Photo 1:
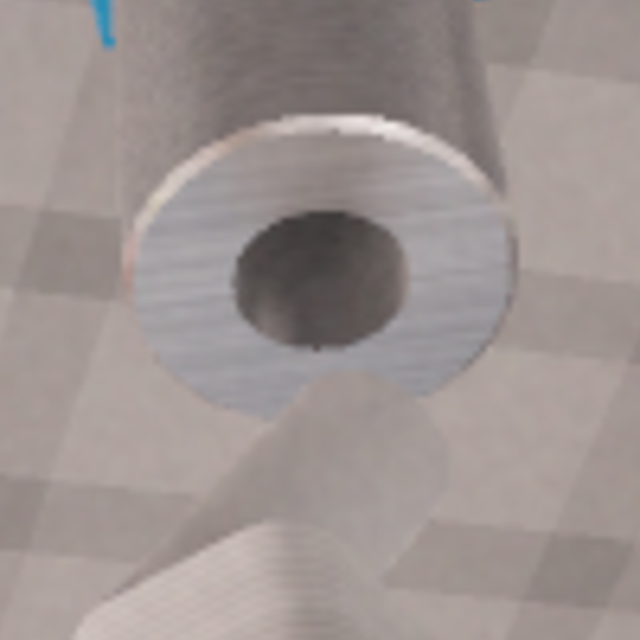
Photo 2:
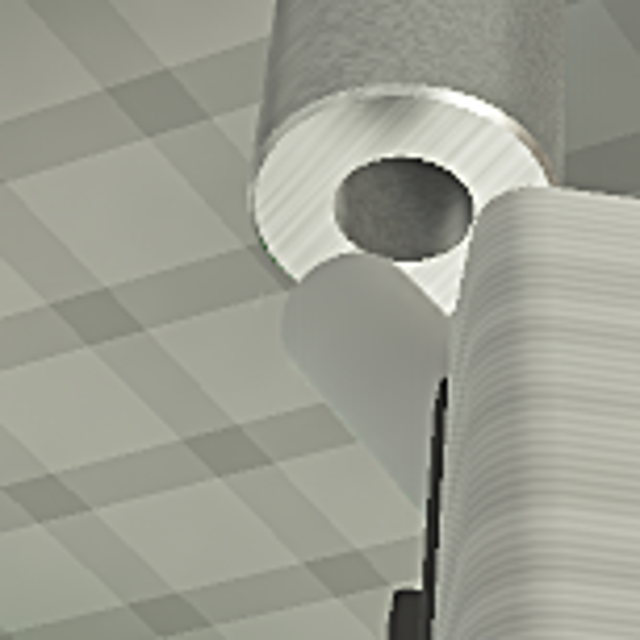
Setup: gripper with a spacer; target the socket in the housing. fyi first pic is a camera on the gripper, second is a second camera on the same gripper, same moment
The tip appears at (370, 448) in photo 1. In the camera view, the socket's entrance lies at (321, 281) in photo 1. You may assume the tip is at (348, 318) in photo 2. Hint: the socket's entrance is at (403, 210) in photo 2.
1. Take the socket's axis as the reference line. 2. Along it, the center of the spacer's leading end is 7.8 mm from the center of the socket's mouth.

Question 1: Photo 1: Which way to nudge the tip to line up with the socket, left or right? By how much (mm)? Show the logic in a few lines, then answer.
Tip at (370, 448), socket at (321, 281)
Gap along the axis ≈ 7.8 mm
Pushed straight in, it lands at (354, 314)
Its miss has a component of 28.9 px right
Scale that way ≈ 26.1 px/mm
Offset = 28.9 / 26.1 = 1.1 mm
Final answer: Left, 1.1 mm

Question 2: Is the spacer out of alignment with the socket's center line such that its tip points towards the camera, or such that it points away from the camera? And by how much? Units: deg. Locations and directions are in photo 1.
Away, 10°

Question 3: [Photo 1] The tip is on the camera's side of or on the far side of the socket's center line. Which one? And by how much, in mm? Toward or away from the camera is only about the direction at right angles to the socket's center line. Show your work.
Photo 1: tip at (370, 448), socket at (321, 281)
Photo 2: tip at (348, 318), socket at (403, 210)
Let g be the gap along the axis, d the offset away from photo 1's camera, and s the offset to the right in photo 1
s ≈ 1.1 mm
In photo 1 it looks 6.3 mm out along the axis: 0.63 g + 0.78 d - 0.01 s = 6.3
In photo 2 it looks 5.2 mm out along the axis: 0.67 g - 0.4 d + 0.62 s = 5.2
Solving: g = 7.8 mm, d = 1.8 mm
Final answer: Far side, 1.8 mm

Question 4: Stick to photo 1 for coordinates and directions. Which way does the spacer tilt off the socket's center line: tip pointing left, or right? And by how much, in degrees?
Right, 30°
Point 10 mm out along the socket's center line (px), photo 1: (340, 454)
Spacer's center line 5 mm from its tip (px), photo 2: (388, 360)
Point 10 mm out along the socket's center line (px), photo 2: (391, 355)
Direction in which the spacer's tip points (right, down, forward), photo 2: [-0.43, -0.28, 0.86]
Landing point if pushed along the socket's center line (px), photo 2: (360, 206)
